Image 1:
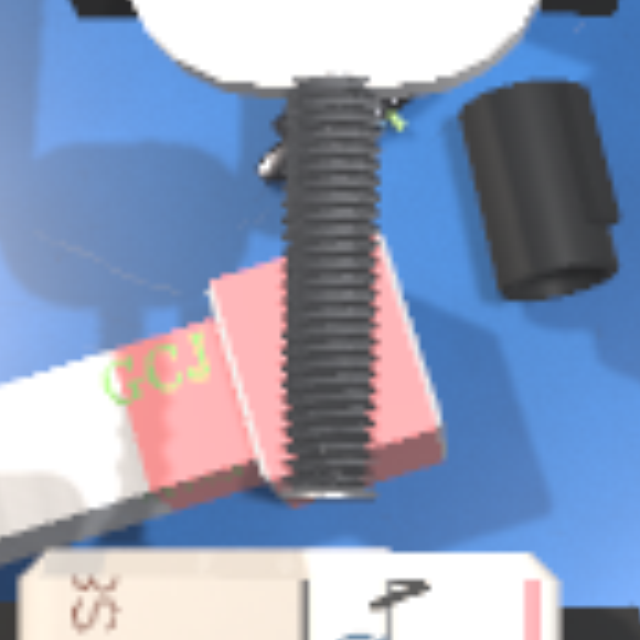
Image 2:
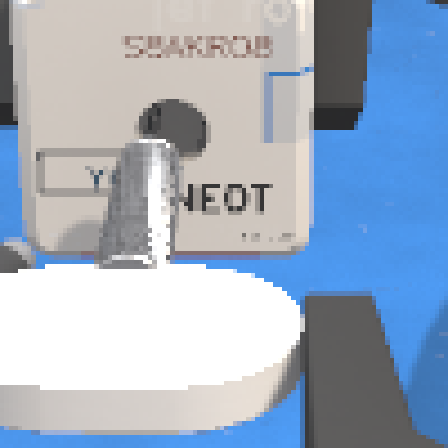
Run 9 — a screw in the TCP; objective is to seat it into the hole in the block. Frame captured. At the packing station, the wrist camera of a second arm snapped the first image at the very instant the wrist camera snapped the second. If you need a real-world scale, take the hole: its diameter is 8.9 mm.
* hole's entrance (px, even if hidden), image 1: (293, 563)
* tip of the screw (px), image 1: (328, 499)
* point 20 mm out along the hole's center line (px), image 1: (296, 303)
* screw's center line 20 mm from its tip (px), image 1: (330, 243)
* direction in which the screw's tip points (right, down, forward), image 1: [0.00, 1.00, -0.10]
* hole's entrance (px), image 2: (172, 132)
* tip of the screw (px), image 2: (150, 166)
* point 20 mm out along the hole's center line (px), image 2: (163, 205)
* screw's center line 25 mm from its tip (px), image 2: (134, 256)
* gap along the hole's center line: 5.1 mm
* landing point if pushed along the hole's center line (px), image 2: (153, 149)
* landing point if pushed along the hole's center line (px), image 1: (327, 564)
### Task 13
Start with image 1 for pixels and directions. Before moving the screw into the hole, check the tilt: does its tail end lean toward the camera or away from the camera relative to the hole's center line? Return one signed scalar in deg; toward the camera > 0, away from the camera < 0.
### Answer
2.8
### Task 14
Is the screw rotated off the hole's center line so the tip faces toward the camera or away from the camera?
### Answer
away
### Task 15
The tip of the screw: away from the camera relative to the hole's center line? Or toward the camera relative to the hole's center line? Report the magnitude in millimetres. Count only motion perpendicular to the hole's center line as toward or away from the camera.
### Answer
2.0 mm away
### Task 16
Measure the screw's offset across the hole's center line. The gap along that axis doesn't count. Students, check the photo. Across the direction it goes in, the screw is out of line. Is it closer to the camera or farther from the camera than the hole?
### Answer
Farther
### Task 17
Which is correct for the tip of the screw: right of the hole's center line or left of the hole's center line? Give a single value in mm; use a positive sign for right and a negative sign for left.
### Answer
2.6
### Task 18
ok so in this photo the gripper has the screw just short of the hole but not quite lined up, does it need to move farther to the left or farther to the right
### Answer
farther to the left
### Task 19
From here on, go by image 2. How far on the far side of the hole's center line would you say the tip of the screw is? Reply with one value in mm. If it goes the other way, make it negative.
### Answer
2.6
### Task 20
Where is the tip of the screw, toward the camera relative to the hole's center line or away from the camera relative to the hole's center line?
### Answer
away
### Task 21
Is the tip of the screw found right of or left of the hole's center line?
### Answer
left
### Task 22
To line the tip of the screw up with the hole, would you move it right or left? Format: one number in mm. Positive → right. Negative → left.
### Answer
2.0
